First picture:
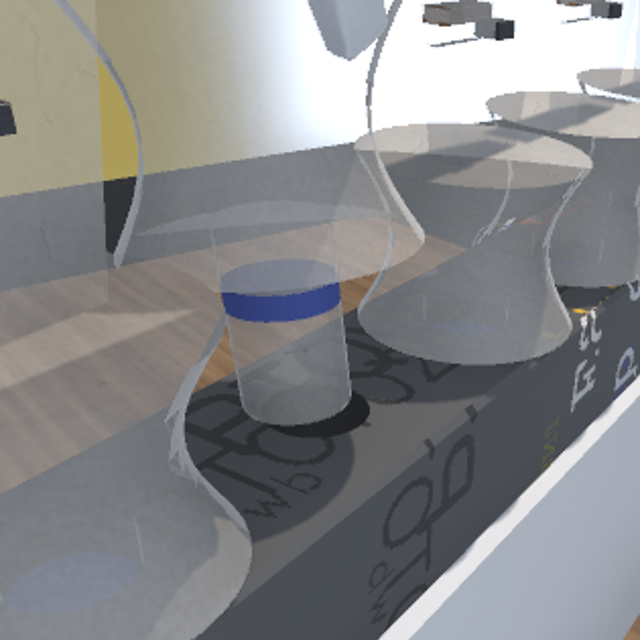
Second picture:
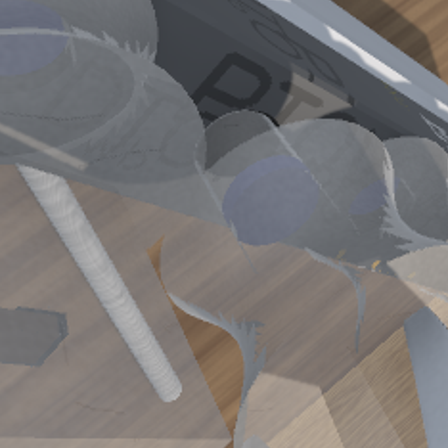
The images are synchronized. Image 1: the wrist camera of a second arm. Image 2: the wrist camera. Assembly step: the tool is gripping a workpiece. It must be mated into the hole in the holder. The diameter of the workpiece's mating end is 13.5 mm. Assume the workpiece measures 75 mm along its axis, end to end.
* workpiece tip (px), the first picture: (297, 401)
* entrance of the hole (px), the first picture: (315, 410)
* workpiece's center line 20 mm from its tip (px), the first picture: (274, 243)
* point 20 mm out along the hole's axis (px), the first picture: (308, 260)
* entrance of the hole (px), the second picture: (240, 144)
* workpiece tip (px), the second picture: (235, 145)
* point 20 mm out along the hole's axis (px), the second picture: (282, 231)
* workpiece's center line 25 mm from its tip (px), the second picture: (303, 248)
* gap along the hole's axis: 2.2 mm
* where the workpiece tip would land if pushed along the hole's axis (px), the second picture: (231, 136)
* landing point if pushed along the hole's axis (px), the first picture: (298, 416)
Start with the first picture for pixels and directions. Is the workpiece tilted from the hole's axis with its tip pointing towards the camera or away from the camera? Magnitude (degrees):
4.1° towards
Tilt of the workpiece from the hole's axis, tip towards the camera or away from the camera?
towards
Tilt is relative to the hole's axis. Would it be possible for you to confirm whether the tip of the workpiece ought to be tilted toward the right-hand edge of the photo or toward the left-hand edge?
It ought to be tilted toward the left-hand edge.
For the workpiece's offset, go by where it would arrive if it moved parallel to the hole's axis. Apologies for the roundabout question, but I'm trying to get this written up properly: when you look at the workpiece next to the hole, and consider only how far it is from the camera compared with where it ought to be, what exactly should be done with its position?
Move it farther from the camera
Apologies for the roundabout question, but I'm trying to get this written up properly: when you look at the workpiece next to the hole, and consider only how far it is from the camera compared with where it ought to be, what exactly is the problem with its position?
It's too close to the camera
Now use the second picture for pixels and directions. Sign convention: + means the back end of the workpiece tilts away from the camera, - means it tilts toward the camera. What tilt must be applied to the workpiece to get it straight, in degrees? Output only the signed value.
+2.8
